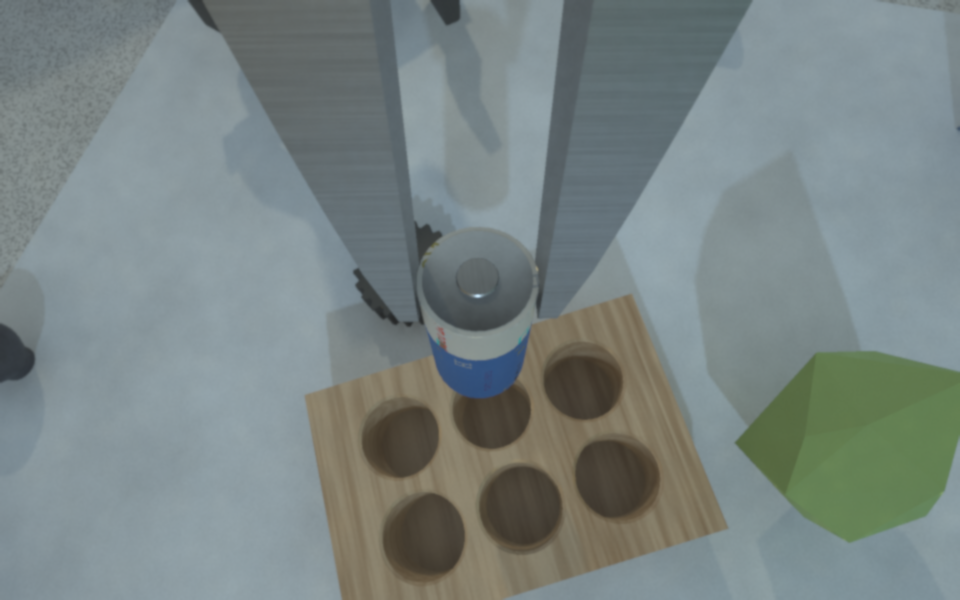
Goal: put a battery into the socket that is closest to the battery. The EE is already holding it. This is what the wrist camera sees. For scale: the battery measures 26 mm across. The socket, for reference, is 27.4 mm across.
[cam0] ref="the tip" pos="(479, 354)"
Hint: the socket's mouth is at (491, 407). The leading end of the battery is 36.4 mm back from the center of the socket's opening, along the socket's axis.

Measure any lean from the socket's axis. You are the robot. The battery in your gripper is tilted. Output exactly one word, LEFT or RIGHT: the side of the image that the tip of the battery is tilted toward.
LEFT
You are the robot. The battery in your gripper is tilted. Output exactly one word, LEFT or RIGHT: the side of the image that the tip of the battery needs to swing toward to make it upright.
RIGHT
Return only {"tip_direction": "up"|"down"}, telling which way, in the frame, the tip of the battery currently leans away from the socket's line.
{"tip_direction": "down"}
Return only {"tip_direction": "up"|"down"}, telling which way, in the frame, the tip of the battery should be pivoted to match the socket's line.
{"tip_direction": "up"}
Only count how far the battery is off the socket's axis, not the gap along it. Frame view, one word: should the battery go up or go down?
down
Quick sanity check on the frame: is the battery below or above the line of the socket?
Above
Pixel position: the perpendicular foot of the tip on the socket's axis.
(480, 389)
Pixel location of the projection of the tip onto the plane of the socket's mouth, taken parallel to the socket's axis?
(489, 378)
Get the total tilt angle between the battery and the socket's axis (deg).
7 degrees
